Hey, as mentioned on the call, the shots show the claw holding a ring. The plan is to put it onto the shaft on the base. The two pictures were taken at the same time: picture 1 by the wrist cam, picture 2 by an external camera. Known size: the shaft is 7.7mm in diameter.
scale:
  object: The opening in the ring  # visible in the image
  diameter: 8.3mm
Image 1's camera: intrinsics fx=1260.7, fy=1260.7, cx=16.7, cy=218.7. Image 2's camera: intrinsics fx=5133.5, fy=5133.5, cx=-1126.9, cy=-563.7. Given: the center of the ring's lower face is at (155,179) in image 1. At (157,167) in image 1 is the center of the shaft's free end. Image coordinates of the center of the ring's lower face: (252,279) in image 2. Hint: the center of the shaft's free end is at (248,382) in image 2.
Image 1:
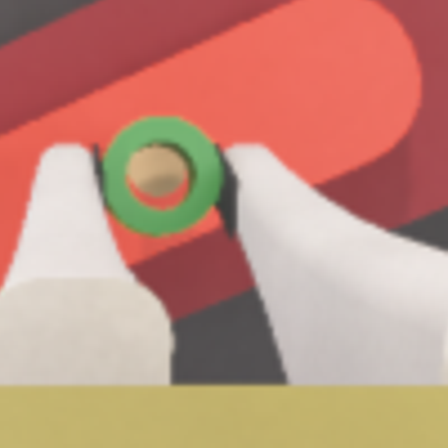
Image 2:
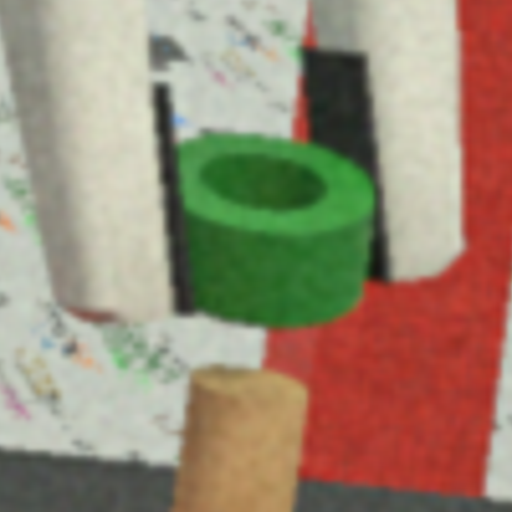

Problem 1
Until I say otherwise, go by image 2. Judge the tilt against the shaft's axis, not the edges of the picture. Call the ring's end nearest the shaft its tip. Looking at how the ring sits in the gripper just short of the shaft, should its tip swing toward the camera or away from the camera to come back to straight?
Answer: Its tip should swing 13° toward the camera.

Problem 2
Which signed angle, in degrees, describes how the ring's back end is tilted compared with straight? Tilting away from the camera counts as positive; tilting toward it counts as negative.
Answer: -13°

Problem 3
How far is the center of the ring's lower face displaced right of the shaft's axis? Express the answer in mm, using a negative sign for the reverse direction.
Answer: -1

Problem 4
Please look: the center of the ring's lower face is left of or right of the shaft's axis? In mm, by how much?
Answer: 1 mm left
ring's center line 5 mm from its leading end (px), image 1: (159,176)
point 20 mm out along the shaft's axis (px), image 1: (150,183)
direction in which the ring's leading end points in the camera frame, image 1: [0.01, 0.05, 1.00]
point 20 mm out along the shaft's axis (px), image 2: (285,93)
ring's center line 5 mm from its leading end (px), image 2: (260,212)
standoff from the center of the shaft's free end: 7 mm
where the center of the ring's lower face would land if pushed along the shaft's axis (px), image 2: (240,378)
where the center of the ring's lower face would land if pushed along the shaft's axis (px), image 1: (157,174)

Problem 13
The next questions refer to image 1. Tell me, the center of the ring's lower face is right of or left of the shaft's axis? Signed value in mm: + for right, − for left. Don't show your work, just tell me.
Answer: 0
